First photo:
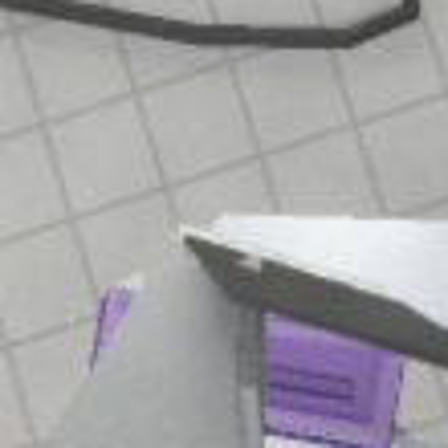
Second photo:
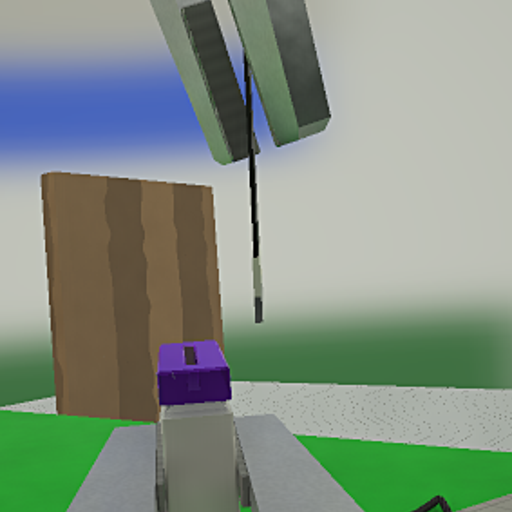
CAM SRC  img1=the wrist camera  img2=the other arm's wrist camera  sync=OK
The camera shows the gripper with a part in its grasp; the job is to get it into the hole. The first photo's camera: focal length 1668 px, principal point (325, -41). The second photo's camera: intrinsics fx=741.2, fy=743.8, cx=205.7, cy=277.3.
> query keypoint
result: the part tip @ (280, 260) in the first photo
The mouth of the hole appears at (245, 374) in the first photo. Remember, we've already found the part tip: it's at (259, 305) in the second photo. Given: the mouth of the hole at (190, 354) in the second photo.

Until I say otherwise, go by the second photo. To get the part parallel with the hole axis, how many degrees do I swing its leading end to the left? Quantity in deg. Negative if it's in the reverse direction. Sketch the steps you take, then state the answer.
Leading end at (259, 305)
30 mm back along its center line: (250, 119)
If it were straight, that would be at (246, 122)
The difference has a component of 2.6 px to the right
At about 6.27 px/mm, that's 2.6 / 6.27 = 0.4 mm
Its back end leans asin(0.4 / 30) = 1° that way, so its leading end points to the left
=> -1
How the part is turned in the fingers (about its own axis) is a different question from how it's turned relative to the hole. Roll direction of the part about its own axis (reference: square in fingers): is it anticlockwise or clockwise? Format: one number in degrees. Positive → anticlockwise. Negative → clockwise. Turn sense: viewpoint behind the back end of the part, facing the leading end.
-24
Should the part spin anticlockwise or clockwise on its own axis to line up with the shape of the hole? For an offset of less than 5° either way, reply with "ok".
Anticlockwise
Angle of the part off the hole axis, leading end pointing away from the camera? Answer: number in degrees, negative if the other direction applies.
+9
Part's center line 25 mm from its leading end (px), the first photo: (320, 292)
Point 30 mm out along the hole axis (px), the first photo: (227, 429)
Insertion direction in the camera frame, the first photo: [0.00, 0.10, 0.99]
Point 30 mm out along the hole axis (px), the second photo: (176, 172)
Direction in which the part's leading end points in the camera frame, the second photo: [0.06, 0.98, 0.20]
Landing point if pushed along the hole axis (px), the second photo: (262, 349)
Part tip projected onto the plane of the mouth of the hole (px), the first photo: (282, 254)
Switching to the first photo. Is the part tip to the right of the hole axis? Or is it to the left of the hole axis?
Right
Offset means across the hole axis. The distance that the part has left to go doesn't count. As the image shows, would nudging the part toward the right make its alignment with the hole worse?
Yes
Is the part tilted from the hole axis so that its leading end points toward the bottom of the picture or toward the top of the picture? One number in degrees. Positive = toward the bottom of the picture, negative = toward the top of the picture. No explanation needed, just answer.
-1
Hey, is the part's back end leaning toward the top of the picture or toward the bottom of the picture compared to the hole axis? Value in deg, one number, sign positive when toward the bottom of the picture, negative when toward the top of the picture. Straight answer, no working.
+1
